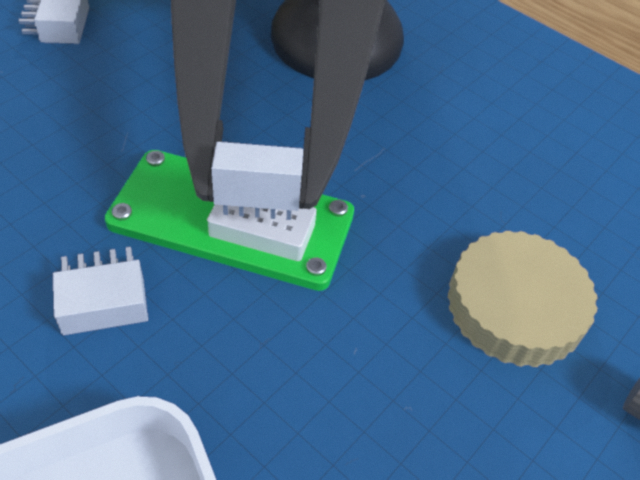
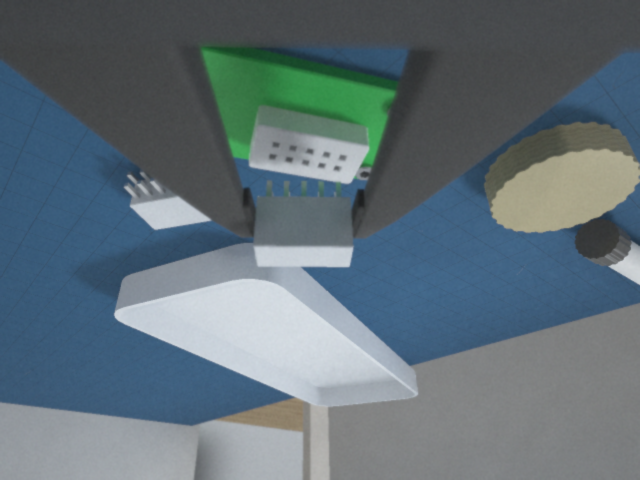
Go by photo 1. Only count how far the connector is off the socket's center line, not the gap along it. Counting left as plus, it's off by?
1.5 mm

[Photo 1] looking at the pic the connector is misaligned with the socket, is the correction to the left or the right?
to the right

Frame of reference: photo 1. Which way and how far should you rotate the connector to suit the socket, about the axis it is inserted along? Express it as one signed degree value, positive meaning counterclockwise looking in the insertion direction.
-14°

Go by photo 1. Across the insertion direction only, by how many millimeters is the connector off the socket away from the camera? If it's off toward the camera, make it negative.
-4.8 mm

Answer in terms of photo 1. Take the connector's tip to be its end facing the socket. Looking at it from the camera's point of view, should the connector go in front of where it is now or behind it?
behind

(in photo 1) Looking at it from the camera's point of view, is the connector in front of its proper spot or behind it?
front
